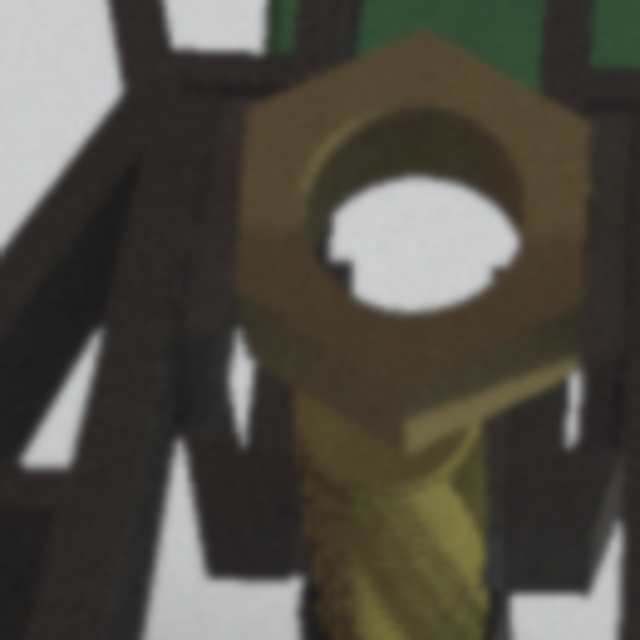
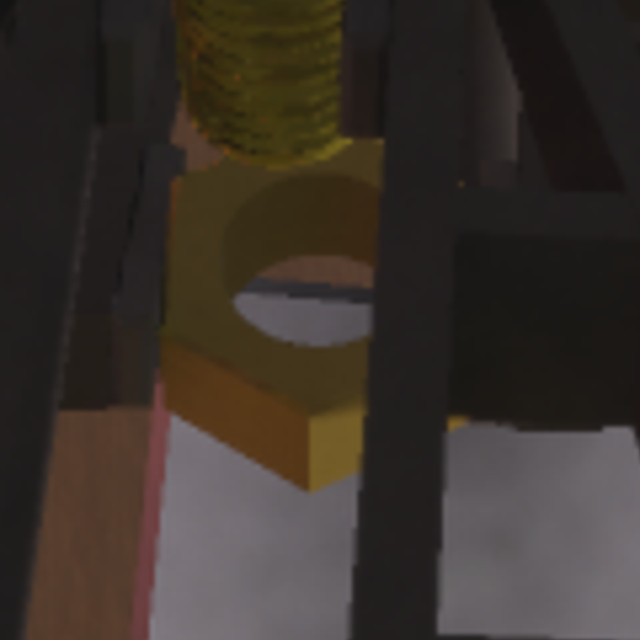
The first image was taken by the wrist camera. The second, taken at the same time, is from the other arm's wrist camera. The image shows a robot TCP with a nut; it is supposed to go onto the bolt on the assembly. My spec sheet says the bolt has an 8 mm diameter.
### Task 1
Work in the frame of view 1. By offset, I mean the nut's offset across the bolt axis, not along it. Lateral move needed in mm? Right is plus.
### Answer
-2 mm
